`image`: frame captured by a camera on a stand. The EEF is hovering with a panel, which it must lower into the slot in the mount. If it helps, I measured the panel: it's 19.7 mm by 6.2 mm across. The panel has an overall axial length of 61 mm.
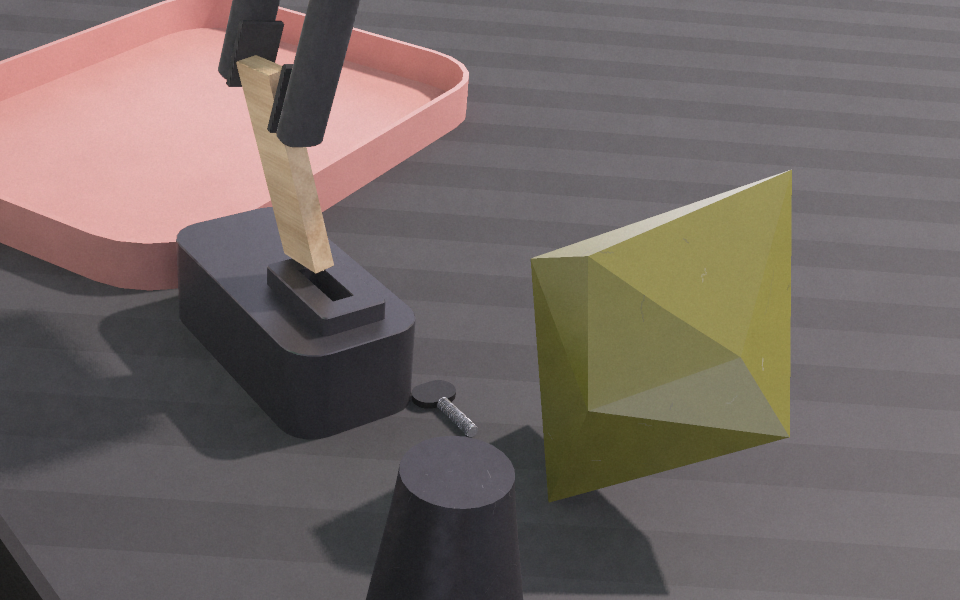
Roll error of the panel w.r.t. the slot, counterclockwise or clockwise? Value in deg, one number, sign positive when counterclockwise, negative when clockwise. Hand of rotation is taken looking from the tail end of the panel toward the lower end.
0
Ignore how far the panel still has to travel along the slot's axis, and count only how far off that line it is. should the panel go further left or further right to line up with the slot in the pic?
further right
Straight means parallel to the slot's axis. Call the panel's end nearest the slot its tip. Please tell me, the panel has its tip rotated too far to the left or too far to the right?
Too far to the right.
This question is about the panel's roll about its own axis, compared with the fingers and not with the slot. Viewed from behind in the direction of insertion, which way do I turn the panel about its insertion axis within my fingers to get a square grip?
Clockwise
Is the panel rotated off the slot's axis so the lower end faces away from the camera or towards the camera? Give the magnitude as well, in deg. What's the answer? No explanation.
3 degrees towards
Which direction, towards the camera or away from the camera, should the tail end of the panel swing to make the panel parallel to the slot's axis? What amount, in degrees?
3 degrees towards
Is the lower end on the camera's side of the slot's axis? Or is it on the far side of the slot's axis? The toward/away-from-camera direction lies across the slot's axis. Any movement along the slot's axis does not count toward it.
Far side
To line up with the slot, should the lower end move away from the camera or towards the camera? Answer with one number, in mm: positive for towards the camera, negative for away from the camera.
7.8
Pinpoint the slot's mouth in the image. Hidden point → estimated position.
(325, 282)
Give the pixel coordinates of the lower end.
(308, 259)
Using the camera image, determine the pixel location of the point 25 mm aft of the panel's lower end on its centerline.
(290, 183)
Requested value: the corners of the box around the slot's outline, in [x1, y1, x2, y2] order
[298, 264, 353, 301]
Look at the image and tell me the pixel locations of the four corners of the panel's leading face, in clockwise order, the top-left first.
(284, 253), (302, 246), (334, 265), (315, 274)
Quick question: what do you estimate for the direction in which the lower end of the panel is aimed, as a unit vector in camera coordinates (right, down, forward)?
[0.15, 0.86, 0.48]
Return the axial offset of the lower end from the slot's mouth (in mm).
3.0
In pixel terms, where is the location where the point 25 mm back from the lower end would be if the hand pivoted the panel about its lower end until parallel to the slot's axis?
(310, 183)
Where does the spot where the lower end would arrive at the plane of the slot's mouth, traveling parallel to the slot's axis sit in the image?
(308, 268)
